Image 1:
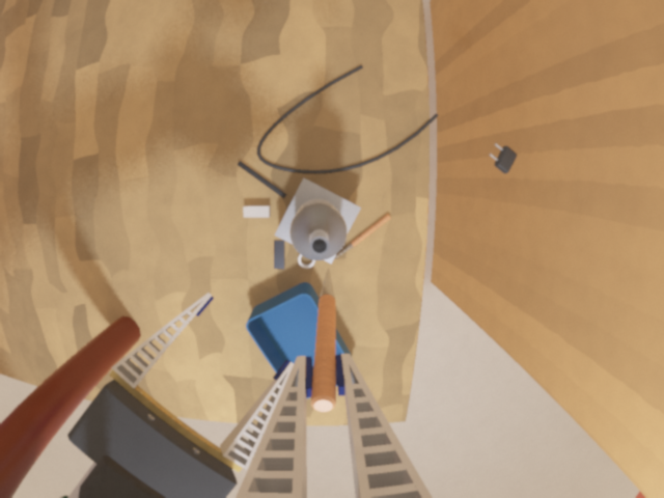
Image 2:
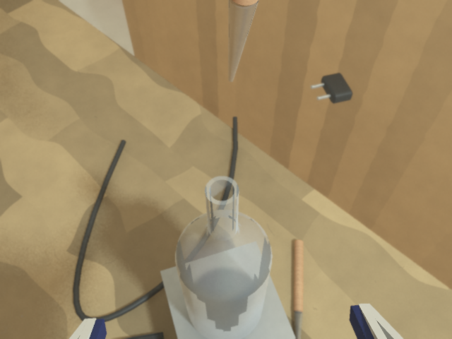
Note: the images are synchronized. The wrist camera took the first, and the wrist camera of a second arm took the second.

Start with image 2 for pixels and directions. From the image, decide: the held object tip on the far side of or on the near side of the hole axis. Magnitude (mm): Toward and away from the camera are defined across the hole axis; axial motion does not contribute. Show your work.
Tip at [230, 80], hole at [221, 190]
Gap along the axis ≈ 64.2 mm
Pushed straight in, it lands at [230, 186]
Its miss has a component of 3.8 px to the far side
Scale that way ≈ 1.89 px/mm
Offset = 3.8 / 1.89 = 2.0 mm
So: 2.0 mm to the far side
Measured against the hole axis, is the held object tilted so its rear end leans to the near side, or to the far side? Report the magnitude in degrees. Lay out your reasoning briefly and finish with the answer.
If it were straight, the held object would be seen about 47° from end-on
It's seen about 37° from end-on
Its rear end leans 47 - 37 = 10° to the near side, so its tip points to the far side
So: 10° to the near side
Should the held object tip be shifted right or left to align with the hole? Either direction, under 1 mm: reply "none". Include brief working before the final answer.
Tip at [230, 80], hole at [221, 190]
Gap along the axis ≈ 64.2 mm
Pushed straight in, it lands at [230, 186]
Its miss has a component of 8.5 px right
Scale that way ≈ 2.24 px/mm
Offset = 8.5 / 2.24 = 3.8 mm
So: Left
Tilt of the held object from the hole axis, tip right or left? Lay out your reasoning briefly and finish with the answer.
Tip at [230, 80]
20 mm back along its center line: [237, 37]
If it were straight, that would be at [230, 28]
The difference has a component of 6.4 px right
At about 3.48 px/mm, that's 6.4 / 3.48 = 1.8 mm
Its rear end leans asin(1.8 / 20) = 5° that way, so its tip points left
So: Left
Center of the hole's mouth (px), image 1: [319, 246]
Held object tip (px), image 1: [328, 269]
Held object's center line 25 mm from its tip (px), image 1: [327, 290]
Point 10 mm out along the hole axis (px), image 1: [319, 248]
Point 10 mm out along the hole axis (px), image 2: [221, 177]
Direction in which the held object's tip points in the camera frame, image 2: [-0.09, 0.43, 0.90]
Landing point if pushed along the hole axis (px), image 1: [324, 247]
